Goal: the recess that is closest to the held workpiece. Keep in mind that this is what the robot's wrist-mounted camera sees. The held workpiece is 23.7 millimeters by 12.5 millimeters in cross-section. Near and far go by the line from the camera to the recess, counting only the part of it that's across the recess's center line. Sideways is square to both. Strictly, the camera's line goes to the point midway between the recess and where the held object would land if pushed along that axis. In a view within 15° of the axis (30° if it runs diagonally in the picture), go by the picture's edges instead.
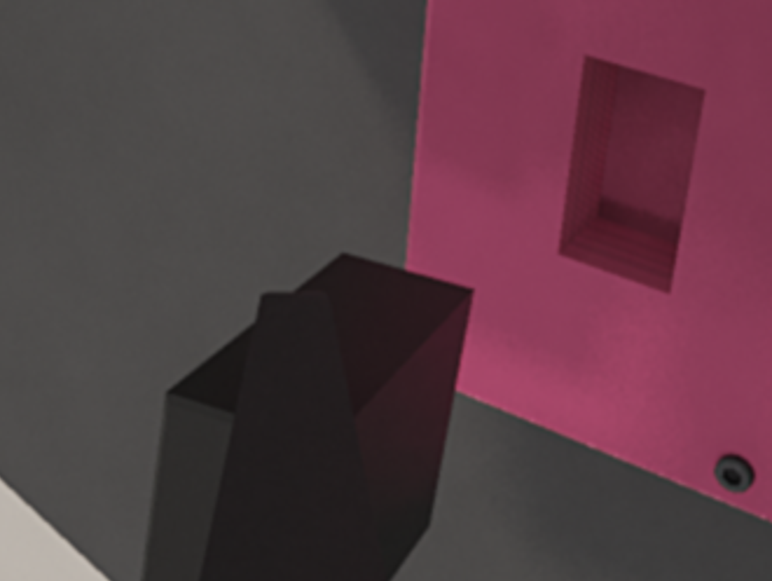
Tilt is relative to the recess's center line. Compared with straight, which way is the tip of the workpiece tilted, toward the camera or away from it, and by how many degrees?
Away from the camera, 17°
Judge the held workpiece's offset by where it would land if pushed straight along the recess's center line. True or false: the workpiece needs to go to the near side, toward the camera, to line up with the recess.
True
